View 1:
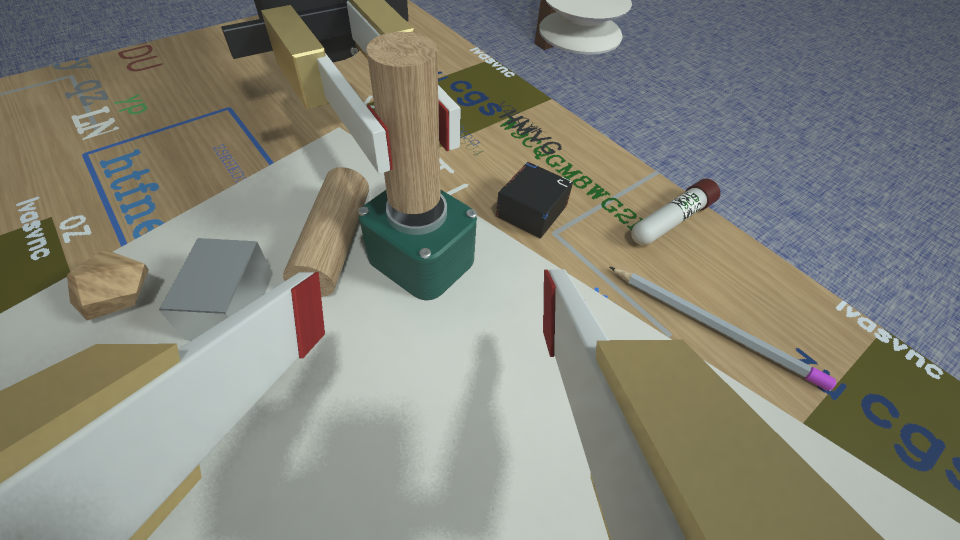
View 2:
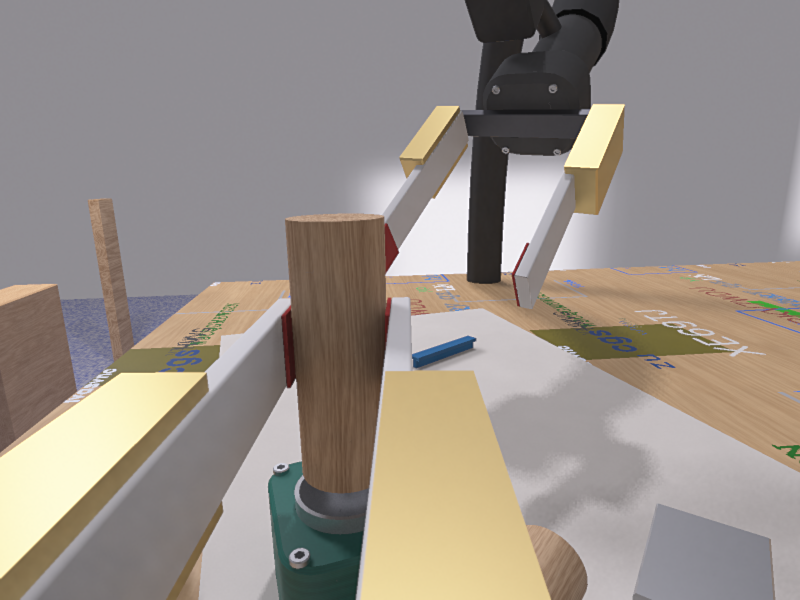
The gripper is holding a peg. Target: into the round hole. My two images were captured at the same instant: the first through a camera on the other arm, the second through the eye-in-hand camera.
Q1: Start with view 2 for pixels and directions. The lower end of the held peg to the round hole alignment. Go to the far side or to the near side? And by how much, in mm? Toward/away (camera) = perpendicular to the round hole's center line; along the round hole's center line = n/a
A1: 0.9 mm to the far side

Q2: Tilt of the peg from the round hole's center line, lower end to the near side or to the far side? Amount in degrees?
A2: 0°

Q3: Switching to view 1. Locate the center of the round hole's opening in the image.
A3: (416, 206)

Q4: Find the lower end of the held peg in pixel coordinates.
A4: (414, 195)

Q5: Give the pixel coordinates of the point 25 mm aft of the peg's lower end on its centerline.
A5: (411, 158)

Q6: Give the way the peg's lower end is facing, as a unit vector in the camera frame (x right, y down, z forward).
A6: [-0.05, 0.62, 0.79]

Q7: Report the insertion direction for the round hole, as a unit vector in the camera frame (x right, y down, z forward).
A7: [-0.05, 0.62, 0.79]

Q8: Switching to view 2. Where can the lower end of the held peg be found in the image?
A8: (346, 466)

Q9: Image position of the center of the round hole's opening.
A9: (345, 485)

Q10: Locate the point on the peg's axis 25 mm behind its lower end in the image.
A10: (343, 395)

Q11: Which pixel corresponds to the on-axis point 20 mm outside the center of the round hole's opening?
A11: (343, 431)

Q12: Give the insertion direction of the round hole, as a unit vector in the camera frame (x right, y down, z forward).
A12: [0.02, 0.97, 0.24]

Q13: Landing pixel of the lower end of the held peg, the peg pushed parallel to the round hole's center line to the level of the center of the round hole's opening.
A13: (347, 487)

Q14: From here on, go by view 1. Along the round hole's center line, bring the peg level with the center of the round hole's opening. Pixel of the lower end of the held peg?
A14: (414, 205)

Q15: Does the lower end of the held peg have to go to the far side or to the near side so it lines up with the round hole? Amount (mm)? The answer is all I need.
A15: 0.5 mm to the near side
